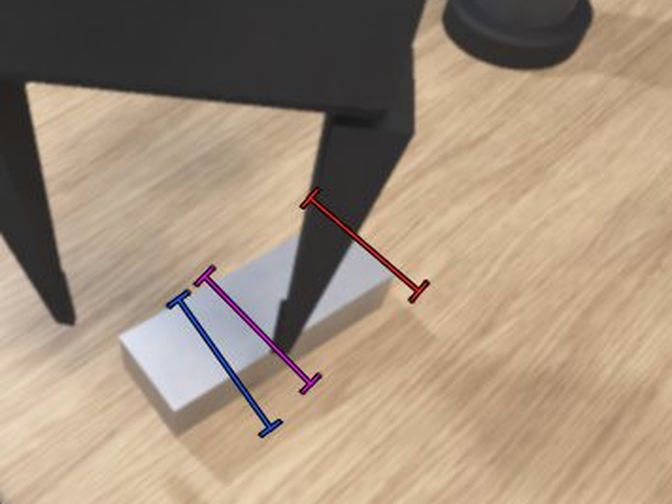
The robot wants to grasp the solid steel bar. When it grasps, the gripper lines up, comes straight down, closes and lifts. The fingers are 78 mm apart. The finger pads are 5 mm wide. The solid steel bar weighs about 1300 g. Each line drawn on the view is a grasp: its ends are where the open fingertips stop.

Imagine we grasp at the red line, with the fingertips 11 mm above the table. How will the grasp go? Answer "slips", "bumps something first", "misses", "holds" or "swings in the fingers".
misses
